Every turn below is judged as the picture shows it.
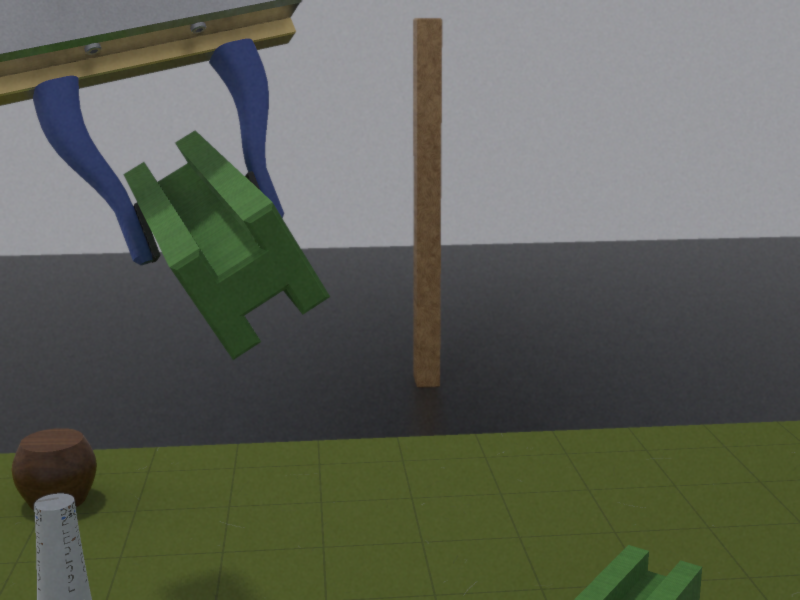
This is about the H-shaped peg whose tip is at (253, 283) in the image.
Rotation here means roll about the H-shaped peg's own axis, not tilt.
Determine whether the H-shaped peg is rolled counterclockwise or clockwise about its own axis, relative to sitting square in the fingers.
counterclockwise
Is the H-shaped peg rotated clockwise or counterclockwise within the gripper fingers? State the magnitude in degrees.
20° counterclockwise
